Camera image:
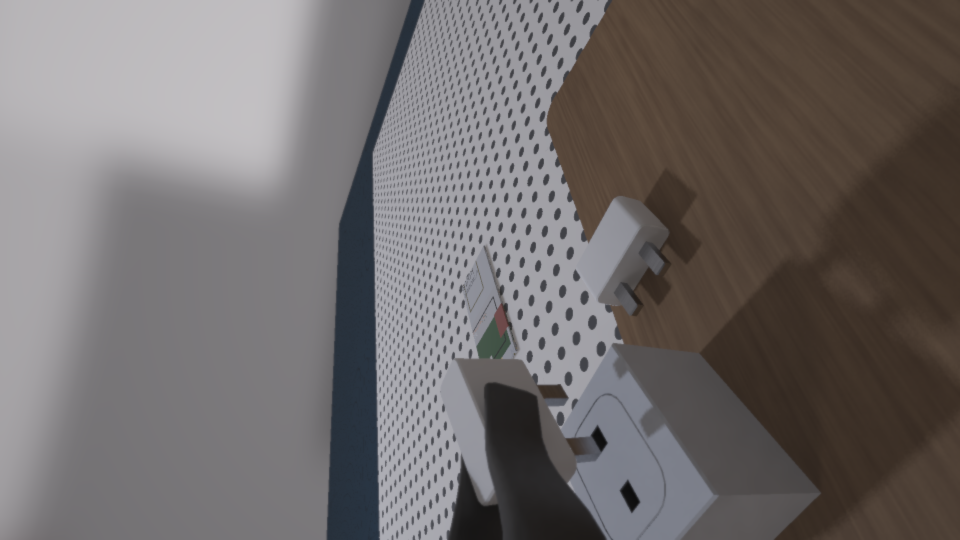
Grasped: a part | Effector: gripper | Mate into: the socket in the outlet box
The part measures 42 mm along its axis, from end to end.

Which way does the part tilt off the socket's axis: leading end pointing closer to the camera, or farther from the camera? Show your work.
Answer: If it were straight, the part would be seen about 55° from end-on
It's seen about 51° from end-on
Its back end leans 55 - 51 = 4° closer to the camera, so its leading end points farther from the camera
=> Farther
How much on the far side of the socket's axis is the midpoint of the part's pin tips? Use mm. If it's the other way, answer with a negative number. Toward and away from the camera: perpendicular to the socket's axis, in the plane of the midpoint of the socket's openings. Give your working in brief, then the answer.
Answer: Leading end at [578, 420], socket at [613, 466]
Gap along the axis ≈ 12.2 mm
Pushed straight in, it lands at [608, 421]
Its miss has a component of 3.3 px farther from the camera
Scale that way ≈ 1.91 px/mm
Offset = 3.3 / 1.91 = 1.7 mm
=> 1.7
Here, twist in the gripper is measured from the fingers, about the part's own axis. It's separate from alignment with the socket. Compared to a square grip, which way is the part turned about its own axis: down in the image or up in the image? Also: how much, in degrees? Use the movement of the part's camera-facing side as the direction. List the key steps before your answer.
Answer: Across its leading end, its midline runs from [559, 388] to [599, 457]
Square in the fingers, that would run from [559, 388] to [599, 457]
So it's rolled about 0°
=> 0°
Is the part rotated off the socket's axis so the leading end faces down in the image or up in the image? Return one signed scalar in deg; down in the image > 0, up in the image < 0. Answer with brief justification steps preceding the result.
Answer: Leading end at [578, 420]
30 mm back along its center line: [500, 424]
If it were straight, that would be at [497, 416]
The difference has a component of 7.8 px down in the image
At about 3.4 px/mm, that's 7.8 / 3.4 = 2.3 mm
Its back end leans asin(2.3 / 30) = 4° that way, so its leading end points up in the image
=> -4
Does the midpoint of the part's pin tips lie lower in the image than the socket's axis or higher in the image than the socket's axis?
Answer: Higher
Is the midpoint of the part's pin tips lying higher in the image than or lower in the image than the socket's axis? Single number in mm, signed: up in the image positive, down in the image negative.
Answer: 14.0
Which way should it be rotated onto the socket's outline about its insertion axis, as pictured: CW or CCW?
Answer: CCW
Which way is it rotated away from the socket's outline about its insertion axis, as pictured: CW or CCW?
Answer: CW
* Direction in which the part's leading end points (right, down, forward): [0.88, 0.10, 0.47]
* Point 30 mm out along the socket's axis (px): [534, 465]
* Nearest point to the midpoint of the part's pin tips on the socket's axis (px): [583, 466]
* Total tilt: 6°
